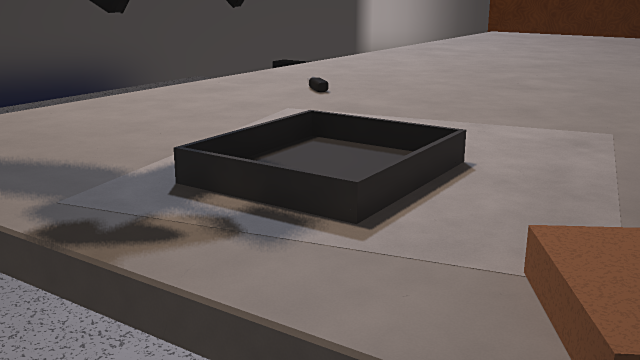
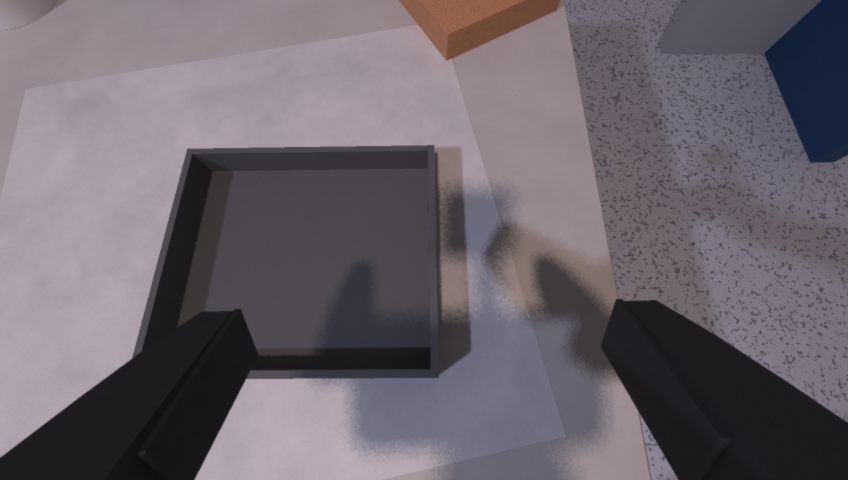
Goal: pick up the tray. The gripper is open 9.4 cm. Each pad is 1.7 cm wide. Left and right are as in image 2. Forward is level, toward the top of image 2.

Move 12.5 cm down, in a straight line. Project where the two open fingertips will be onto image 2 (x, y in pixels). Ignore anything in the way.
(351, 349) and (506, 345)

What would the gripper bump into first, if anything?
The tray

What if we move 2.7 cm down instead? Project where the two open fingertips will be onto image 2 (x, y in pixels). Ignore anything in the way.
(289, 338) and (568, 331)

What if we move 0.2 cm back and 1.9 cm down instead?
(278, 343) and (579, 336)
